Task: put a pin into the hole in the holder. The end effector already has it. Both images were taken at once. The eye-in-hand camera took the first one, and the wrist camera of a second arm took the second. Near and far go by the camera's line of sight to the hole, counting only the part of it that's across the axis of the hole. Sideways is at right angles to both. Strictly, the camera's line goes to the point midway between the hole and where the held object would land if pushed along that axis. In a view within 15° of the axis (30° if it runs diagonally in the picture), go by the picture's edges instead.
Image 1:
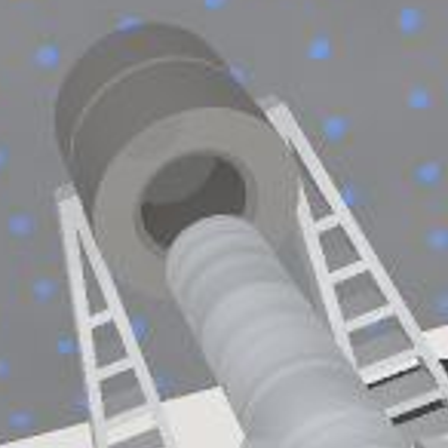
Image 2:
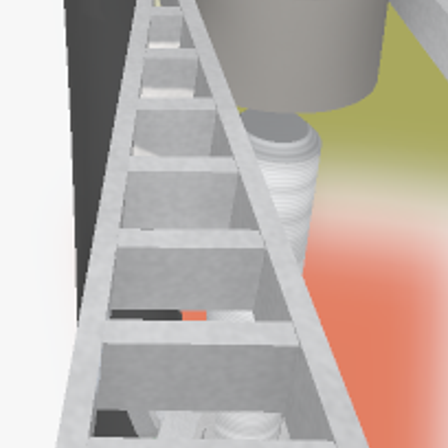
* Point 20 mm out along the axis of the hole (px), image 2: [257, 177]
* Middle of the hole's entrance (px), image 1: [196, 208]
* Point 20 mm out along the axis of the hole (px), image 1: [234, 277]

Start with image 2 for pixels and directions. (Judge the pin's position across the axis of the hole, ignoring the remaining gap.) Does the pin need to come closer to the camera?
No.

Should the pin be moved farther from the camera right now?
Yes
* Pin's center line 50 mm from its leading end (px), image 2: [242, 376]
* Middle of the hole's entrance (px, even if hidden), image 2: [267, 61]
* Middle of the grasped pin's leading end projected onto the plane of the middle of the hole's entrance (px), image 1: [194, 225]

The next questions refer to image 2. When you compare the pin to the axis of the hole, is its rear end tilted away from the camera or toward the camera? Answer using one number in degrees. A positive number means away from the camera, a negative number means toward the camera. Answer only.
1
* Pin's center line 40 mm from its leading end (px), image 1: [308, 417]
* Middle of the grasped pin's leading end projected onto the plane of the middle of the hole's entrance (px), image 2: [279, 68]

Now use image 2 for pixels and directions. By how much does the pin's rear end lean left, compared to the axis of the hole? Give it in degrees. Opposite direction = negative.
1
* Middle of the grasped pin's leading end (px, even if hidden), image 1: [211, 255]
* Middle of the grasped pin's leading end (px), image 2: [273, 123]
